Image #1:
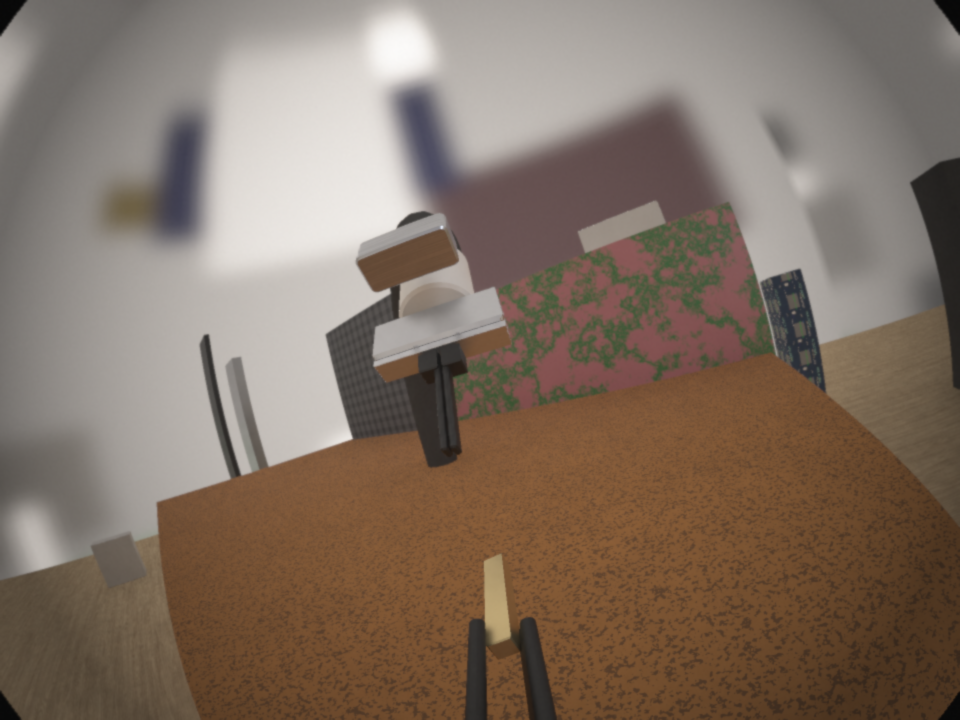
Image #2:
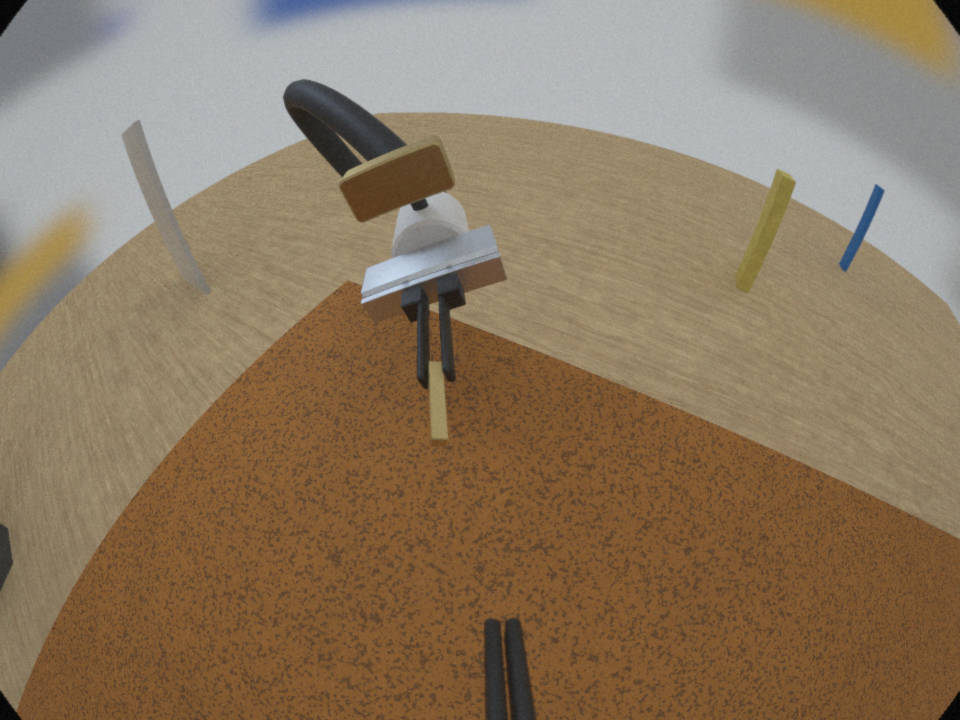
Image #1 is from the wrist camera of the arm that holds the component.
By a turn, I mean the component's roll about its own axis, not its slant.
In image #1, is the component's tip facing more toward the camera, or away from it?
Away
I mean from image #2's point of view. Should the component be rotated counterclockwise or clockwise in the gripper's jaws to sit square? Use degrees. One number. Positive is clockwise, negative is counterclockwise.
-28
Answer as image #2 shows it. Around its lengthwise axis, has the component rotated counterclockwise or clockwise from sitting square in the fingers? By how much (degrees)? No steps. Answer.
28° clockwise
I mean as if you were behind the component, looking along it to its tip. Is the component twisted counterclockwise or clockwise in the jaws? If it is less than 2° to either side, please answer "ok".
Counterclockwise
